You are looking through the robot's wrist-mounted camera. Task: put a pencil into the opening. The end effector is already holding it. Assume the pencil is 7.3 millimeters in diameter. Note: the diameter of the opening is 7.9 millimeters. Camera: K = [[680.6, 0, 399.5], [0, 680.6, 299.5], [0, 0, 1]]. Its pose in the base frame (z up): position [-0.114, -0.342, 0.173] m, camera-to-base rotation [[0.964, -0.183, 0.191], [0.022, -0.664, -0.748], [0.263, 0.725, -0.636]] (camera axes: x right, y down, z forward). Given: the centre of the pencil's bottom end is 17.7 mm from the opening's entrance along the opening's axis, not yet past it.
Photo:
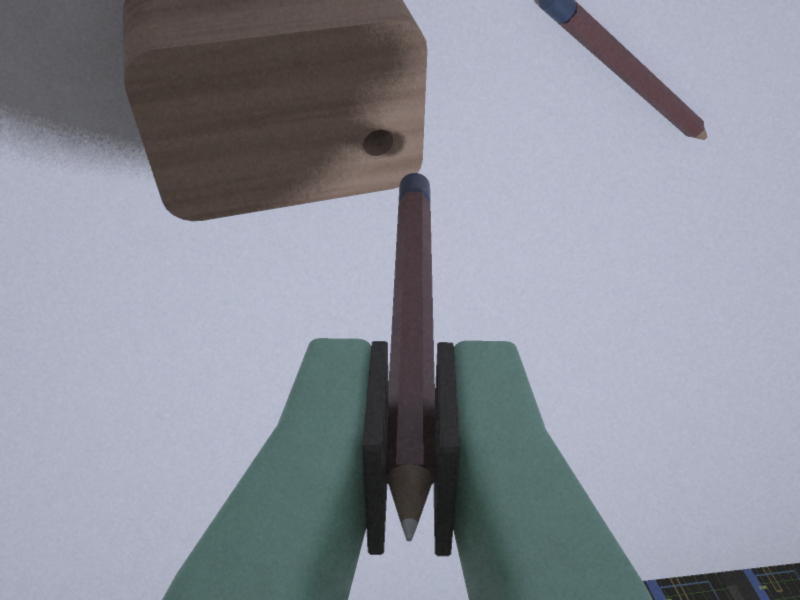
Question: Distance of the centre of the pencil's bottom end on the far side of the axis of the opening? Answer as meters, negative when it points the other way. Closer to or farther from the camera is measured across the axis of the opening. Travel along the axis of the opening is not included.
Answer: 0.001
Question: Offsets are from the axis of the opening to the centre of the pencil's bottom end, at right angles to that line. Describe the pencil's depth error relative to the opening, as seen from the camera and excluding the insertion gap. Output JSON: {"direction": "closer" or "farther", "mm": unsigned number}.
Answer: {"direction": "farther", "mm": 1}
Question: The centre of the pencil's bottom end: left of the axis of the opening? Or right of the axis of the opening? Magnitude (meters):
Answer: right, 0.004 m
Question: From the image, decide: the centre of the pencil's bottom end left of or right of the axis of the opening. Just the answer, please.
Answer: right
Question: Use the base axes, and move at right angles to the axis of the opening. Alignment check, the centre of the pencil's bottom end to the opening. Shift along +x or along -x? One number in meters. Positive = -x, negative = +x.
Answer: 0.004
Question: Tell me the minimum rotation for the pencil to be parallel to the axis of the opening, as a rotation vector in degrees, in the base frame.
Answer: [12, 17, 0]
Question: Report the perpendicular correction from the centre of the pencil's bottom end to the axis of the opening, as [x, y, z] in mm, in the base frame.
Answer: [-4.4, 0.0, 0.0]
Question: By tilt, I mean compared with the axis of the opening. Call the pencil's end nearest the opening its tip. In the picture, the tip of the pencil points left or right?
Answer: right
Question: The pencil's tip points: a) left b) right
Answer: b
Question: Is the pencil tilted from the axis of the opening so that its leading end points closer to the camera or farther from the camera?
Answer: farther
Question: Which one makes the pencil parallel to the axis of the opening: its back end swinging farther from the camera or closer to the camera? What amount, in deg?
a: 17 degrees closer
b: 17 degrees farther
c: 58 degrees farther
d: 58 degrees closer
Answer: b
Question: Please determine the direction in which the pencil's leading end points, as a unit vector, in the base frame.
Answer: [0.29, -0.20, -0.94]
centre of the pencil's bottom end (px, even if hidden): x=414, y=184
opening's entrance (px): x=378, y=144
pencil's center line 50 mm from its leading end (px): x=412, y=314
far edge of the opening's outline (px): x=383, y=155
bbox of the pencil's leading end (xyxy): [403, 174, 425, 194]
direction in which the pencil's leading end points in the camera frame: [0.02, -0.60, 0.80]
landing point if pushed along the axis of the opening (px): x=395, y=141
